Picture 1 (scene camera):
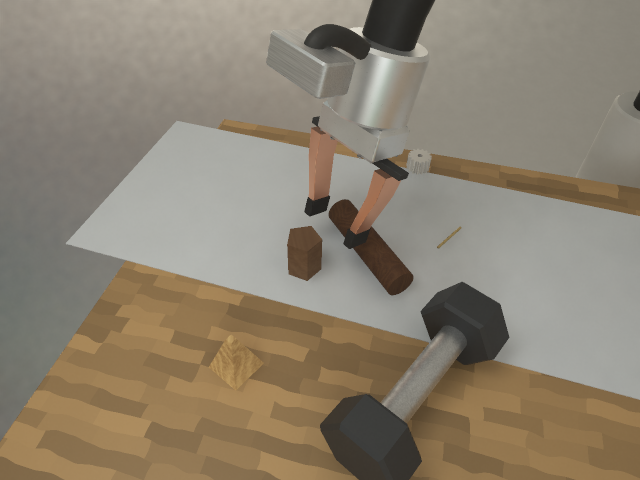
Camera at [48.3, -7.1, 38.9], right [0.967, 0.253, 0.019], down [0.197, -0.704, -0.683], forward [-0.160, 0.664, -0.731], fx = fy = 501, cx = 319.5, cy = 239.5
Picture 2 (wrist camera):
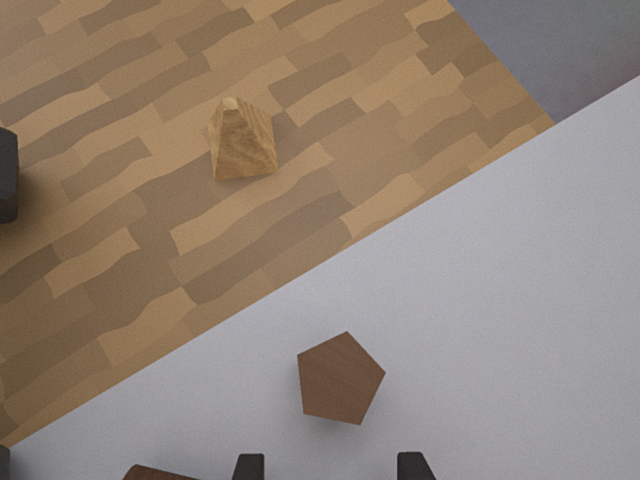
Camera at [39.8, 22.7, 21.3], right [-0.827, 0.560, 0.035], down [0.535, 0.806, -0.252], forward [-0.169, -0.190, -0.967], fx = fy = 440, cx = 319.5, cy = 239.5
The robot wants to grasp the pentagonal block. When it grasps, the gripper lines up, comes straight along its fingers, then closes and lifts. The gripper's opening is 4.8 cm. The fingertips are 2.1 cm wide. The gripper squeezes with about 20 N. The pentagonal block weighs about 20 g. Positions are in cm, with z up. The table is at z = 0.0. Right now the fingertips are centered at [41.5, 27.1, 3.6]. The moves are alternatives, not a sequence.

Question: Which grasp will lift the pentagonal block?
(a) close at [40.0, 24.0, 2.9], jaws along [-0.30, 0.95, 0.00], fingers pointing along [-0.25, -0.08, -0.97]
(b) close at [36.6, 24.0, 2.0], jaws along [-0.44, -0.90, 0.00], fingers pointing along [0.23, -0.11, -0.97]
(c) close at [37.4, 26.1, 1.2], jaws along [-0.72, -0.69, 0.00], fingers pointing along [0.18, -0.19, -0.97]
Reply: (a)

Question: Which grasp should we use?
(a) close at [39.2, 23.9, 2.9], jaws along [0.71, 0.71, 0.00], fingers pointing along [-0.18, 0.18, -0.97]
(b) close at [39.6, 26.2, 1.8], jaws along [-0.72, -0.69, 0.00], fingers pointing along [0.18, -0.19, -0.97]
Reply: (a)

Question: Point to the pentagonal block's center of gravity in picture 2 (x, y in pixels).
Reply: [334, 376]

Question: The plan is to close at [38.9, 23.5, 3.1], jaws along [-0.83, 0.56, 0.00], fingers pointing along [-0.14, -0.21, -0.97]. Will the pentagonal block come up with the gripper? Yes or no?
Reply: Yes

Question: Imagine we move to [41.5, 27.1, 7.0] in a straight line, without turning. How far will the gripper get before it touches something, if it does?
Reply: All the way

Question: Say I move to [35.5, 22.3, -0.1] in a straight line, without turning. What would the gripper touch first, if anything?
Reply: The pentagonal block

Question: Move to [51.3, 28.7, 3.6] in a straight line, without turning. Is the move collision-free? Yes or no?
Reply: Yes

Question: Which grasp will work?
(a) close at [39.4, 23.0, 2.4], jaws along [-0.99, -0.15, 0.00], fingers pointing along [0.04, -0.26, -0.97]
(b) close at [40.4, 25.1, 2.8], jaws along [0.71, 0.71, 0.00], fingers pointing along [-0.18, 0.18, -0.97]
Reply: (a)

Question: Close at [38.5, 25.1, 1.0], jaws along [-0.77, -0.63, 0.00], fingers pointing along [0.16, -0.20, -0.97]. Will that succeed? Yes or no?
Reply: Yes

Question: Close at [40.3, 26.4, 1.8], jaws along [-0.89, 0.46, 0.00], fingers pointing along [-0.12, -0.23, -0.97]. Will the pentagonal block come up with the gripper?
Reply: No

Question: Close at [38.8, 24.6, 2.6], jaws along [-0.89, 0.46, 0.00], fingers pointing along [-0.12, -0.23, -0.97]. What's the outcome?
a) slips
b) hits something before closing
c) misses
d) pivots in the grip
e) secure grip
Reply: e

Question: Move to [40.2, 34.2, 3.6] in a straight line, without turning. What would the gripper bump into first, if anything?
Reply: Nothing
